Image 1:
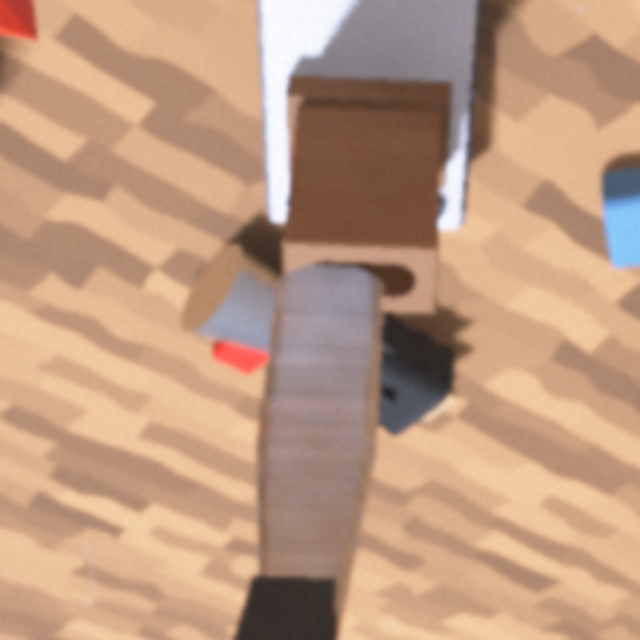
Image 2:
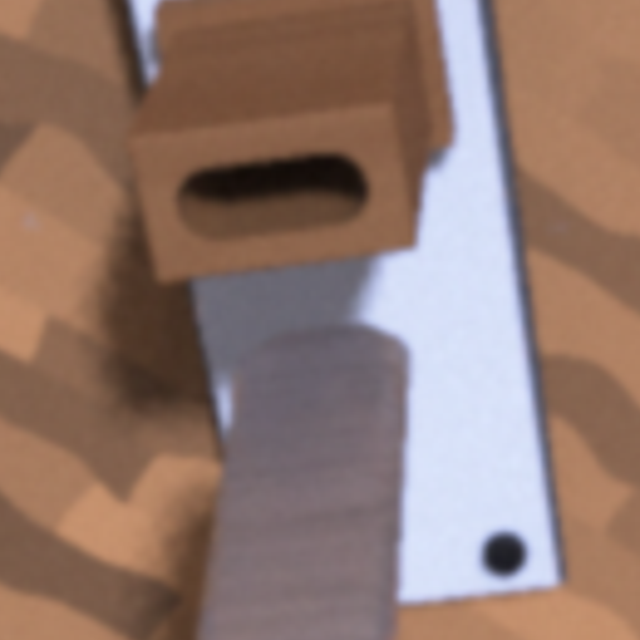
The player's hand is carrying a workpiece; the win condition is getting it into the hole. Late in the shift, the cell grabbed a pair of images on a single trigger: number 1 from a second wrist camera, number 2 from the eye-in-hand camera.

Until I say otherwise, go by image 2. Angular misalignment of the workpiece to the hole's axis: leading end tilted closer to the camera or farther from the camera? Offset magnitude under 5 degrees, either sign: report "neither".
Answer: closer
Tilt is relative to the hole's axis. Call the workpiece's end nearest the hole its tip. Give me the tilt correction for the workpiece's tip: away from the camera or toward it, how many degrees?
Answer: Away from the camera, 8.2°
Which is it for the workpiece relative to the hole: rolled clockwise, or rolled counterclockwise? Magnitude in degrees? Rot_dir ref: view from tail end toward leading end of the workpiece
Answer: 0.0 degrees
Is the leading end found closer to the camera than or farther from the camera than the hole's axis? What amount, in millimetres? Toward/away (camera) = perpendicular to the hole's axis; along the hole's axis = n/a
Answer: farther, 7.5 mm
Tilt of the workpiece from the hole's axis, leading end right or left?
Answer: left
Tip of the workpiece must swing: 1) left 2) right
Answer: 2
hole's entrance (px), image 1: (360, 279)
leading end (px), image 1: (331, 273)
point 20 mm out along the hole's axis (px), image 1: (355, 366)
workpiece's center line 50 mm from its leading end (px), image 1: (313, 482)
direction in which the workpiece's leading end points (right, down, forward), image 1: [0.00, -0.68, 0.74]
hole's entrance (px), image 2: (272, 196)
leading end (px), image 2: (325, 340)
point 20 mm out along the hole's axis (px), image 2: (249, 275)
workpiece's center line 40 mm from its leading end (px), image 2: (299, 609)
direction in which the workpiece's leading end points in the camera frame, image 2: [0.00, -0.68, 0.74]
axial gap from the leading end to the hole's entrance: 10.9 mm
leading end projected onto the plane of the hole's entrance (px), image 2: (335, 295)
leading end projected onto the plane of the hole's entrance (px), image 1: (334, 227)
